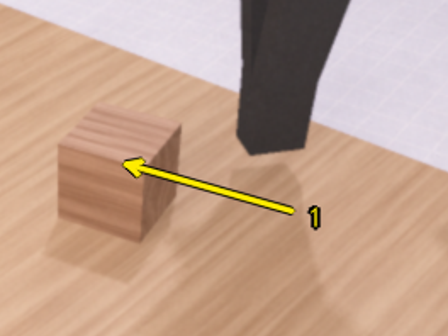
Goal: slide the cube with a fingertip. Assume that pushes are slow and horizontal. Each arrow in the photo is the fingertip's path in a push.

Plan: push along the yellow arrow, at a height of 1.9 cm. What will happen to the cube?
It slides along with almost no turn.
